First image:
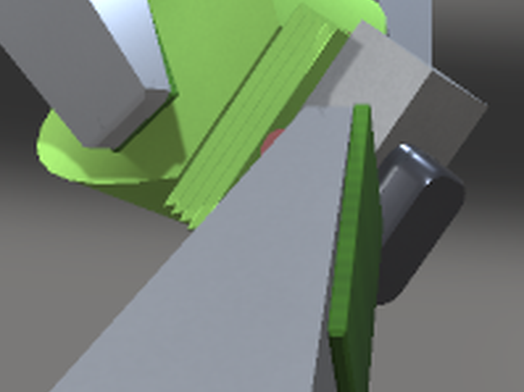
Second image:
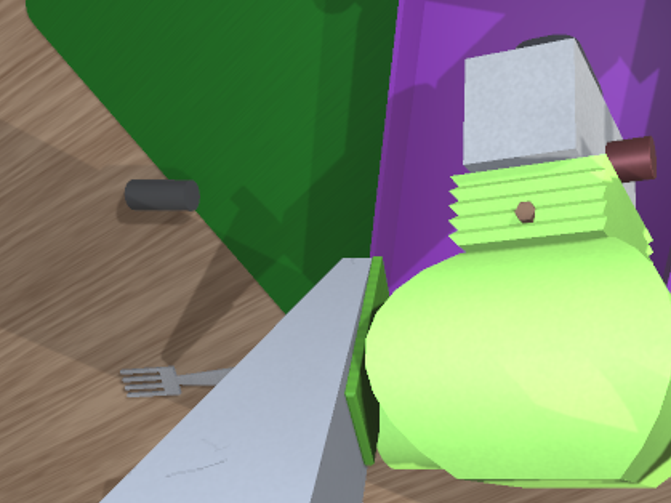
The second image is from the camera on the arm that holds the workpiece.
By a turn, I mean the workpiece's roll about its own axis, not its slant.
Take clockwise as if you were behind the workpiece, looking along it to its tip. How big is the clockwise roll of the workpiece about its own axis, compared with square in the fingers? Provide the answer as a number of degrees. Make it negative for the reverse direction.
-17
